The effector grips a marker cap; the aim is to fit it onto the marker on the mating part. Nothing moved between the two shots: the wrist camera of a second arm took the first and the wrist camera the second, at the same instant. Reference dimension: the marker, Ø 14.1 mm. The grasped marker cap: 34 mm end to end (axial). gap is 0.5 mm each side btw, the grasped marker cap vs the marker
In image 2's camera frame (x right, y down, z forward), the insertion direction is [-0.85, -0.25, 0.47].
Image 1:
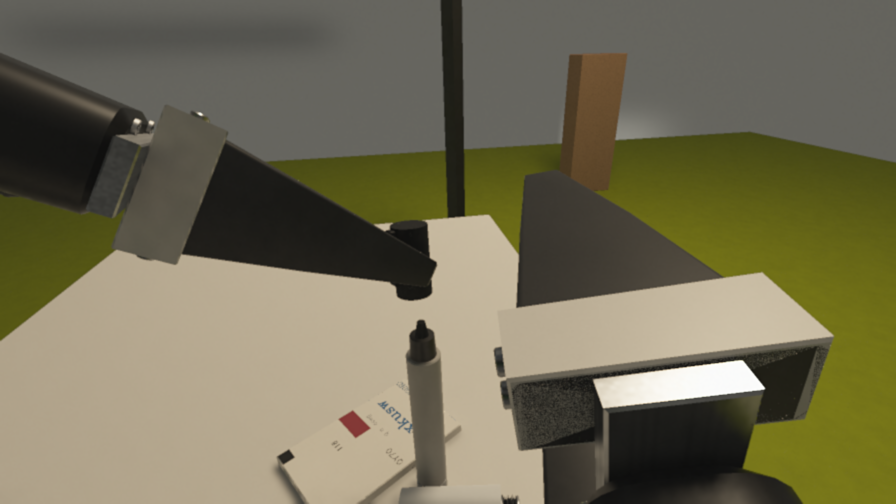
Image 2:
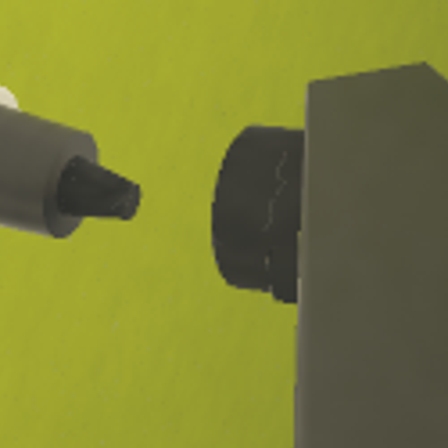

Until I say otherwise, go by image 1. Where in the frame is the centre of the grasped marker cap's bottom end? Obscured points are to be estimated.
(414, 293)

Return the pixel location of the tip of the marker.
(420, 321)

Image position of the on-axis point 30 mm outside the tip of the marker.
(417, 267)

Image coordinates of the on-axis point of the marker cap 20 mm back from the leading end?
(411, 254)

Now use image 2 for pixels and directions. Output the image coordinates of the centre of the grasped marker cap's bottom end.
(244, 206)

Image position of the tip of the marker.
(132, 201)

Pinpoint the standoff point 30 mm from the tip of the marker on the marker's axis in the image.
(383, 270)

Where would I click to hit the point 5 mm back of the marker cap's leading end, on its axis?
(288, 211)

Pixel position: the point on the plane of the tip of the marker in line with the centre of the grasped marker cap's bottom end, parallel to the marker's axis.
(127, 175)

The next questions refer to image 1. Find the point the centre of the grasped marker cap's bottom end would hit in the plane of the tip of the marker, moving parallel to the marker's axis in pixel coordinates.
(416, 318)

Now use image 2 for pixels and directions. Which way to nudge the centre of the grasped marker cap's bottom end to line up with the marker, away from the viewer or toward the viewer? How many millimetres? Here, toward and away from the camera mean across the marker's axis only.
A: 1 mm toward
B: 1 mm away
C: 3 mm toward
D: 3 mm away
D

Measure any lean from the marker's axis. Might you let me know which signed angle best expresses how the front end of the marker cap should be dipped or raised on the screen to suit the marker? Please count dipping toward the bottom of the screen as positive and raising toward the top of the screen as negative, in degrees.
-7°

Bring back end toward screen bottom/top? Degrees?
Toward screen bottom, 7°

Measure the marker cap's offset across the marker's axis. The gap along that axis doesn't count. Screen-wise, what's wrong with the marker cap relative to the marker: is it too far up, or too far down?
It's too far up on the screen.

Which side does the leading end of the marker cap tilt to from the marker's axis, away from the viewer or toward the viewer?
Away

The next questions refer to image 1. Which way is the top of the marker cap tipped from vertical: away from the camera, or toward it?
away

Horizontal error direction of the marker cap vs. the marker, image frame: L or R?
L

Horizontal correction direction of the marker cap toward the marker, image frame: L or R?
R
